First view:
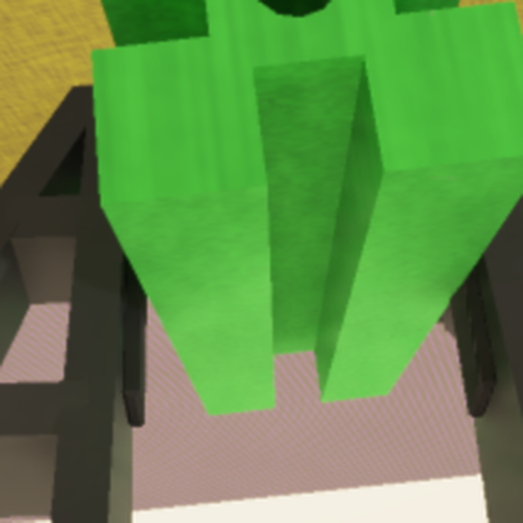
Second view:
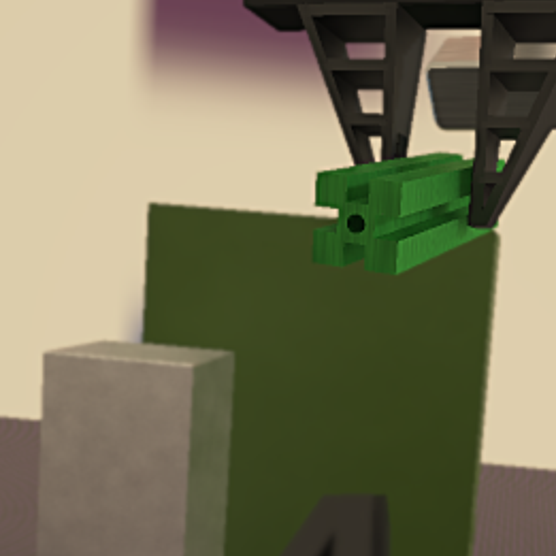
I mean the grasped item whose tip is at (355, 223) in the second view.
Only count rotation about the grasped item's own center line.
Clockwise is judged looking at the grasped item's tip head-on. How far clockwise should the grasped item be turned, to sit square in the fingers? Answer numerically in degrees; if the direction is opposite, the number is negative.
-5

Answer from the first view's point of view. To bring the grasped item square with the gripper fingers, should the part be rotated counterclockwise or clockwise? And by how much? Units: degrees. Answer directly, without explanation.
5° clockwise

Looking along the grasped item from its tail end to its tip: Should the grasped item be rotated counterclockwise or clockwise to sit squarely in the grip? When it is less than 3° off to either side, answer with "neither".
clockwise

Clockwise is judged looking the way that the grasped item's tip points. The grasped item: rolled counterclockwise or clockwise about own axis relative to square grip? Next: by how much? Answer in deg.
5° counterclockwise
